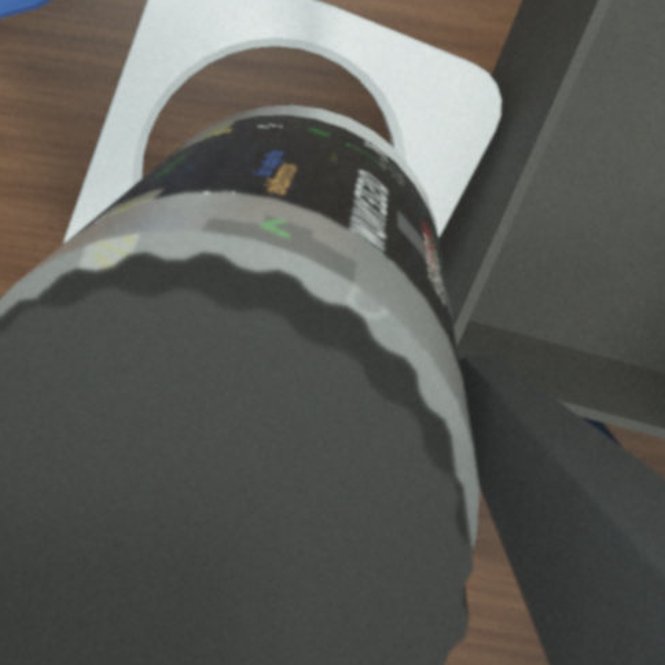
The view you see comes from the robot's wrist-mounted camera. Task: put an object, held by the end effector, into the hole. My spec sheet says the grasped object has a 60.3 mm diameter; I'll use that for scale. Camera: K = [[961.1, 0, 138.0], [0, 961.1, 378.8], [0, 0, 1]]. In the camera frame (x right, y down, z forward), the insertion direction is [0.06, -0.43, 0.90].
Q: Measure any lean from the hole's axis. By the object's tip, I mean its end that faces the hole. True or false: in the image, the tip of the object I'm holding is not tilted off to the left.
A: True
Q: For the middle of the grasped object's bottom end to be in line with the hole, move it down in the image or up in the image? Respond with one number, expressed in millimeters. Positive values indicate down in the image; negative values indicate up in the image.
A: -4.3
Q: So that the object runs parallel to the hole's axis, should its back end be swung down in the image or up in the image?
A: down
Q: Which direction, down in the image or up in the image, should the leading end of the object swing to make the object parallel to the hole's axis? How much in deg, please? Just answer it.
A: up, 2.0°
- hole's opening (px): (268, 181)
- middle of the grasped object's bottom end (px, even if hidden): (282, 258)
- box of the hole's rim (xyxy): [141, 47, 397, 300]
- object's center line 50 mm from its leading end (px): (249, 345)
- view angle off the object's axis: 16.6°
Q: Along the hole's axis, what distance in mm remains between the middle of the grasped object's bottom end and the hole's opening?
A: Hard to tell when looking along the axis: probably 39 to 64 mm. A side view would settle it.
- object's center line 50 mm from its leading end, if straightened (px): (307, 359)
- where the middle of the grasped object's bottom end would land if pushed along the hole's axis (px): (268, 198)
